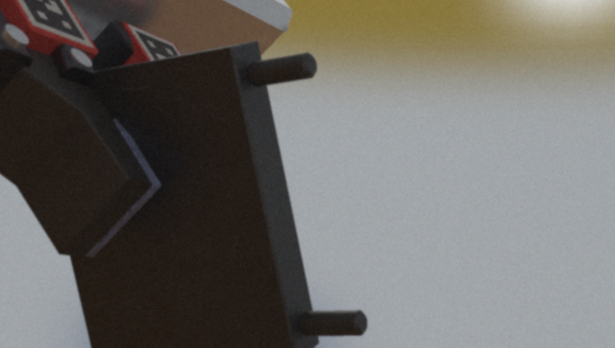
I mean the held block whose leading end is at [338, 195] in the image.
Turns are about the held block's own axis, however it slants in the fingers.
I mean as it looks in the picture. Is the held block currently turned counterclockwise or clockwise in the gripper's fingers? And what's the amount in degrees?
23° counterclockwise
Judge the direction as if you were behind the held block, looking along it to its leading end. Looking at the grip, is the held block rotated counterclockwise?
No
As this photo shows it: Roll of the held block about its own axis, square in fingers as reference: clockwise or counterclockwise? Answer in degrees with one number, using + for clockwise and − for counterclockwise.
-23
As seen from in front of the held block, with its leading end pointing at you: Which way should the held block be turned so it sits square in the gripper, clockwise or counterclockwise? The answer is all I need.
Clockwise
